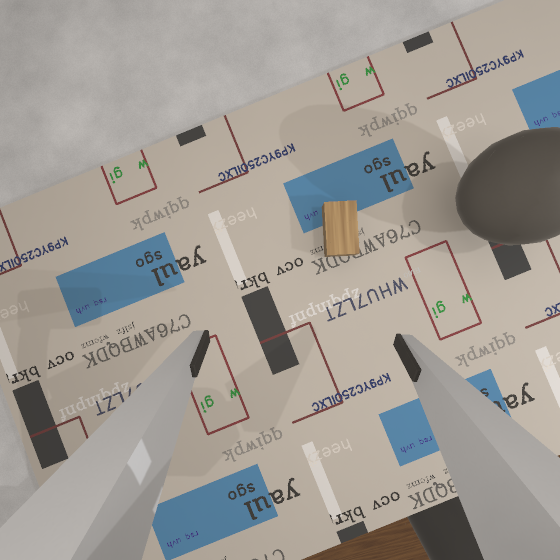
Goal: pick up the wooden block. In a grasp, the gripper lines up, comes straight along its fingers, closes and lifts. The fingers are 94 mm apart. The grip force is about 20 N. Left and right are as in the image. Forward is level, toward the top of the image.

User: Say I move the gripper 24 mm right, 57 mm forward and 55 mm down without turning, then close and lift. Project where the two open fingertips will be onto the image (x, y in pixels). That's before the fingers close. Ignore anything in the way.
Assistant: [264, 241] and [393, 243]

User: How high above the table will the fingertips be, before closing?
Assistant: 5 mm

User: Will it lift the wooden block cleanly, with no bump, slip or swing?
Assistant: Yes
